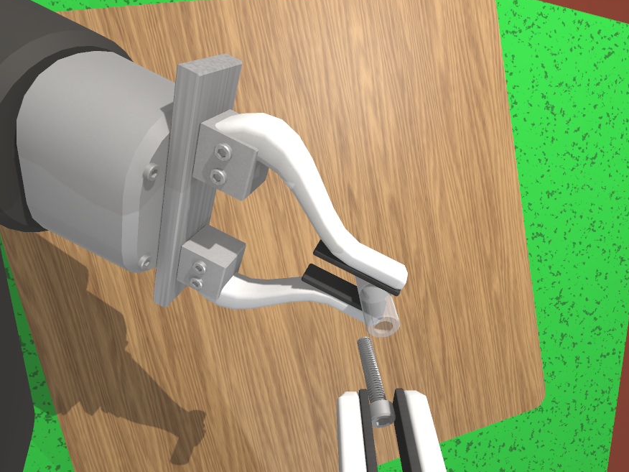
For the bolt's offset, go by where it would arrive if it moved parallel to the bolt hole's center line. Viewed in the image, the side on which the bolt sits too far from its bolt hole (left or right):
Left
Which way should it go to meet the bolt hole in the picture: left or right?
Right
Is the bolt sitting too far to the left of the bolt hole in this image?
Yes
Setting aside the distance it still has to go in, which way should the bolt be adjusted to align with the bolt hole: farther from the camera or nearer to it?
Farther
